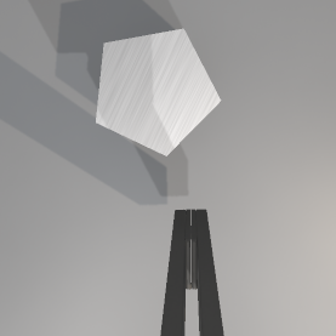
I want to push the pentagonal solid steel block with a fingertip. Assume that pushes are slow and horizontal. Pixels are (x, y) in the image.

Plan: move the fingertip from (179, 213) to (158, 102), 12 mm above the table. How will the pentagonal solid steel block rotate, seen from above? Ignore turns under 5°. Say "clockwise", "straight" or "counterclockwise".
straight
